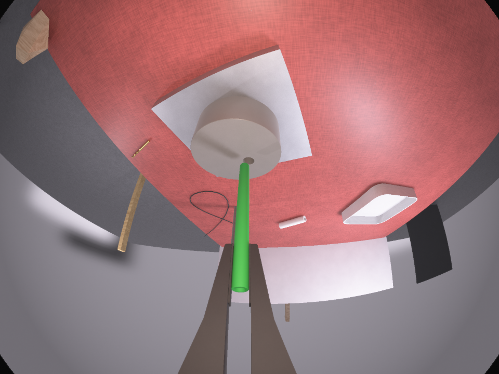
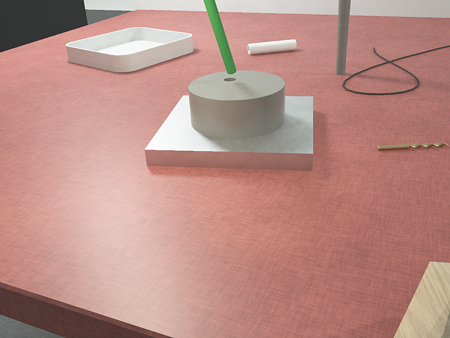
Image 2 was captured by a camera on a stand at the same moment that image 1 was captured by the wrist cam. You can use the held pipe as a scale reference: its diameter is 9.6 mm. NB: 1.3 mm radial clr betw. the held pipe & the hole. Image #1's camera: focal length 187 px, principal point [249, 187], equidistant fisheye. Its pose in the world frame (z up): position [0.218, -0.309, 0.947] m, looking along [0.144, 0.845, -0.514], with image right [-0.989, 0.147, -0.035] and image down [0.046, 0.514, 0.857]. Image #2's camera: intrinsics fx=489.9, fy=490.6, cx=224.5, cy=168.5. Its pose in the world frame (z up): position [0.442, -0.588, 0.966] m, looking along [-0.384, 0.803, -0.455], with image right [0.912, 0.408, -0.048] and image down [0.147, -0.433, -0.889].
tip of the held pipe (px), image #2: [231, 71]
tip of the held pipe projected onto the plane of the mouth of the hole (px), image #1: [244, 159]
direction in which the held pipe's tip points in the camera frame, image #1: [0.00, -0.61, 0.79]
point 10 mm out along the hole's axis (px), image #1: [248, 168]
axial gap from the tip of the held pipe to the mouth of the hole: 9 mm
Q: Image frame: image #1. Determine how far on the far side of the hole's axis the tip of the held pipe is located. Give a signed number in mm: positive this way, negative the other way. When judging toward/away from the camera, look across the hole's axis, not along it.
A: -2
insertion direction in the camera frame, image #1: [0.04, -0.86, 0.51]
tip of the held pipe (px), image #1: [244, 166]
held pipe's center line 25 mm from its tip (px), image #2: [224, 49]
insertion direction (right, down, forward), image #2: [0.05, 0.89, 0.46]
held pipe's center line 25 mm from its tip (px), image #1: [243, 180]
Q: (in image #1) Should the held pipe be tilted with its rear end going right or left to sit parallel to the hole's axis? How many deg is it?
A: 1 deg left
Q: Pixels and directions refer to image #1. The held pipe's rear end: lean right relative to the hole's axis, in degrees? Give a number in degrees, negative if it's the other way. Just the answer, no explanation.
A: 1
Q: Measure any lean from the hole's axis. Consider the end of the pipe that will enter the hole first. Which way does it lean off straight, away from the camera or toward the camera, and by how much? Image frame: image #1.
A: Away from the camera, 22°
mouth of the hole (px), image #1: [248, 160]
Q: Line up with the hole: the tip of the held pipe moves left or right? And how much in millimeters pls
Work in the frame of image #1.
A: 4 mm right
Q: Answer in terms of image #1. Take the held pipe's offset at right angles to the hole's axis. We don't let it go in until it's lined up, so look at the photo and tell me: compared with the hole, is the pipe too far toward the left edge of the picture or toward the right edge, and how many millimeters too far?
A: Toward the left edge, 4 mm
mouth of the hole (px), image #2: [229, 79]
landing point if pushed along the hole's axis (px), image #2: [232, 80]
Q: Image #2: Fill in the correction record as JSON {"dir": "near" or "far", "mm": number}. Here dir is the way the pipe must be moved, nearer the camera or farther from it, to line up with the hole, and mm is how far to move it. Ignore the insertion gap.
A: {"dir": "far", "mm": 4}
